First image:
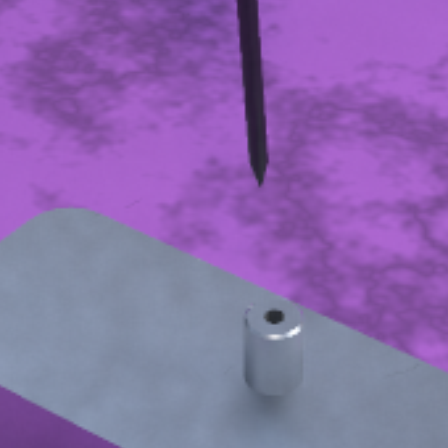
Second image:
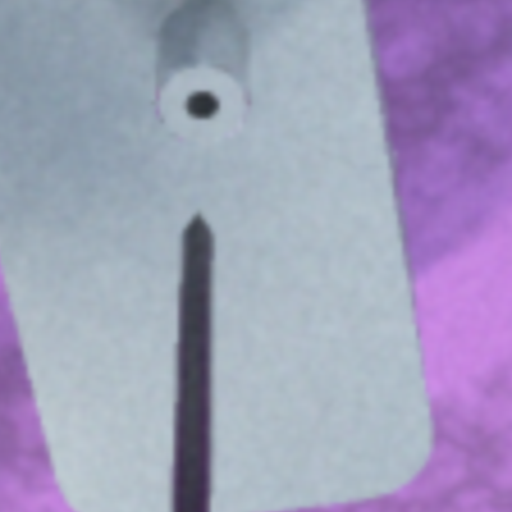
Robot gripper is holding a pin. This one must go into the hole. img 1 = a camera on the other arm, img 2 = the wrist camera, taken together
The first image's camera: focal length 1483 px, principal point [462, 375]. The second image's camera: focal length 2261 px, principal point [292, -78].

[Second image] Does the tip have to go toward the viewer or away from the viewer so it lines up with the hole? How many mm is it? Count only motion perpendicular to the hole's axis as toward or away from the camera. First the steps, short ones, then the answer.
The second image: tip at [198, 214], hole at [202, 104]
The first image: tip at [260, 185], hole at [274, 316]
Let g be the gap along the axis, d the offset away from the second image's camera, and s the offset to the right in the second image
s ≈ -0.1 mm
In the second image it looks 8.5 mm out along the axis: 0.51 g + 0.86 d = 8.5
In the first image it looks 17.0 mm out along the axis: 0.75 g - 0.47 d + 0.47 s = 17.0
Solving: g = 21.1 mm, d = -2.6 mm
Final answer: 2.6 mm away
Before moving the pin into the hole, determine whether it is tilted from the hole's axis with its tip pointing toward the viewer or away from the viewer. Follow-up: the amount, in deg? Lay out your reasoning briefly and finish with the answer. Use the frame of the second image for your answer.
If it were straight, the pin would be seen about 33° from end-on
It's seen about 28° from end-on
Its tail end leans 33 - 28 = 5° toward the viewer, so its tip points away from the viewer
Final answer: 5° away
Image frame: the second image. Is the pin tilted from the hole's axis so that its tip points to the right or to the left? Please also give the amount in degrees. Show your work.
Tip at [198, 214]
30 mm back along its center line: [192, 431]
If it were straight, that would be at [191, 465]
The difference has a component of 0.2 px to the right
At about 15.17 px/mm, that's 0.2 / 15.17 = 0.0 mm
Its tail end leans asin(0.0 / 30) = 0° that way
Final answer: 0°
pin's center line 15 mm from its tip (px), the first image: [253, 83]
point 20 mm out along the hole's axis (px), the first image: [275, 201]
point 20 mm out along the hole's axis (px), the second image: [199, 234]
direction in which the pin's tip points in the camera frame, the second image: [-0.03, -0.36, 0.93]
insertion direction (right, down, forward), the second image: [-0.02, -0.44, 0.90]
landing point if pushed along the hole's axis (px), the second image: [201, 78]
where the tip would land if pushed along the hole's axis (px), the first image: [260, 307]
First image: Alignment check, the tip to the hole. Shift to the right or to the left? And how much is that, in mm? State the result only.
1.9 mm right
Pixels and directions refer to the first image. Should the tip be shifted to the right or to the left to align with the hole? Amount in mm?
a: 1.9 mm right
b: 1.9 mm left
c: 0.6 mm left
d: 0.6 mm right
a
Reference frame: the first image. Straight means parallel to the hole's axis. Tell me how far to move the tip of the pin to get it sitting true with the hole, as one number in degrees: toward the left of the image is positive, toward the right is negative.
4°
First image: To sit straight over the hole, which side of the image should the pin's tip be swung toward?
Left
